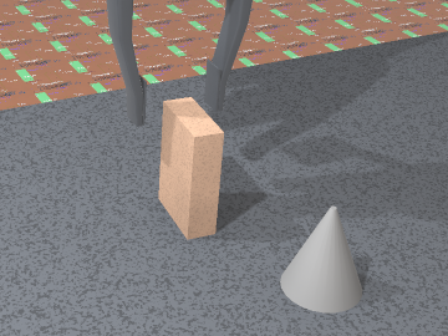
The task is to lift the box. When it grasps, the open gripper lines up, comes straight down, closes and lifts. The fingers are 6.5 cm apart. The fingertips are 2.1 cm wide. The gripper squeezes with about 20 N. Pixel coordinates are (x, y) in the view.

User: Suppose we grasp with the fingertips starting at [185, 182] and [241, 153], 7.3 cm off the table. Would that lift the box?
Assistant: No.
